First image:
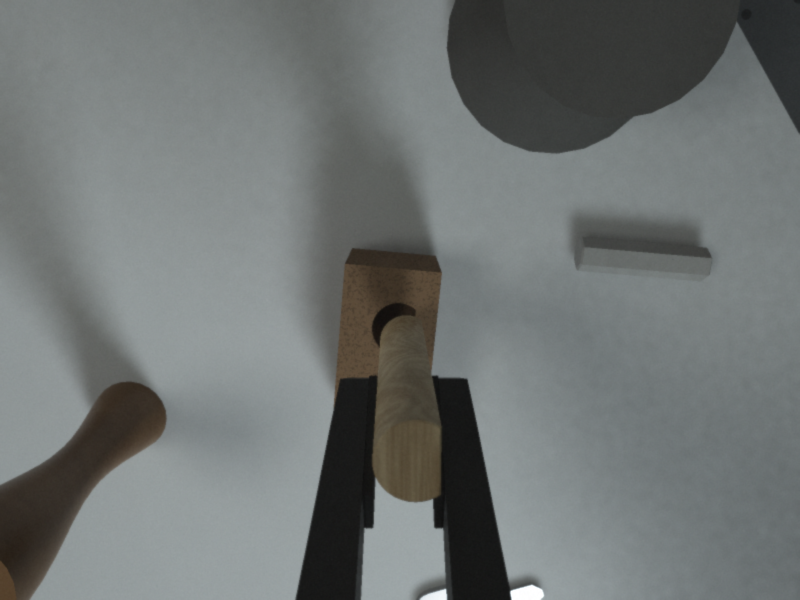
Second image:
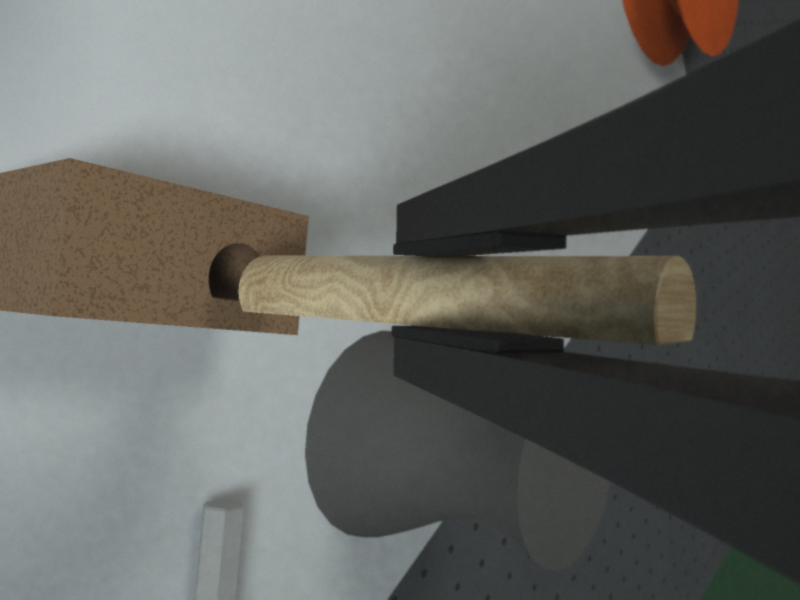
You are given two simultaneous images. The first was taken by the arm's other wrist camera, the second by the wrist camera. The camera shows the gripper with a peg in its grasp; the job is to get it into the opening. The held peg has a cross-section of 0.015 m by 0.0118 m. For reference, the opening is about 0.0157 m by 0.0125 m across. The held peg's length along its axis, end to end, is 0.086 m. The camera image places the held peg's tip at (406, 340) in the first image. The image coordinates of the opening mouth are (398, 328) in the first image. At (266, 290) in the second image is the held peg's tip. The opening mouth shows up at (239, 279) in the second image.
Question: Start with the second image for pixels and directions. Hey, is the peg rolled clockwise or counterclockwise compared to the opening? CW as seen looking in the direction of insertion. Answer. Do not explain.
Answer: Counterclockwise

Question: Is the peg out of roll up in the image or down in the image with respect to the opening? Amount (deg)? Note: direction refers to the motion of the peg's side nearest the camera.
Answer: Down, 5°

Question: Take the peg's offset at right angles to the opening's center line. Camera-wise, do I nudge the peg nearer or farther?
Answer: farther

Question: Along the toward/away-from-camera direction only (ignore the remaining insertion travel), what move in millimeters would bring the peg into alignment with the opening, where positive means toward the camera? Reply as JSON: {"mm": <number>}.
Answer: {"mm": -0.8}

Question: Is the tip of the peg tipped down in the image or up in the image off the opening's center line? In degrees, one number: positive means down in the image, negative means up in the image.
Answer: 0

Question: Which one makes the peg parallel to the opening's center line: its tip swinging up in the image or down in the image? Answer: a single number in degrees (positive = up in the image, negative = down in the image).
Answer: 0

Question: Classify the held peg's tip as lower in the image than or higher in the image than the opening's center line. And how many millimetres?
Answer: Lower, 2.4 mm

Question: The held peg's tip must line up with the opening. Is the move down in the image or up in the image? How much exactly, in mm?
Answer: Up, 2.4 mm

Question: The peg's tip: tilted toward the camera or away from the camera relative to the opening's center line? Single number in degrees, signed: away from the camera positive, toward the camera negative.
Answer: -1
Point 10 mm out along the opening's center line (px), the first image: (398, 337)
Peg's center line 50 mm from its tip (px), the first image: (410, 395)
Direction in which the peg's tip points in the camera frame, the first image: [-0.02, -0.19, 0.98]
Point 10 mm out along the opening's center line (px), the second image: (268, 279)
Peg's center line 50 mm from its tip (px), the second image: (458, 300)
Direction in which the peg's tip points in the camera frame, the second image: [-0.76, -0.04, 0.65]
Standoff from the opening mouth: 10.7 mm
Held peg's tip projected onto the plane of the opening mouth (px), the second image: (236, 289)
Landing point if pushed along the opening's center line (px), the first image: (405, 331)

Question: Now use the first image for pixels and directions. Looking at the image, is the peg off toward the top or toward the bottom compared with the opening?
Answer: It's off toward the bottom of the image.

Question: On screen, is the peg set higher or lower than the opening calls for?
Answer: lower

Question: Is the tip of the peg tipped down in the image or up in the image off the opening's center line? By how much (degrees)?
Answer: Down, 1°
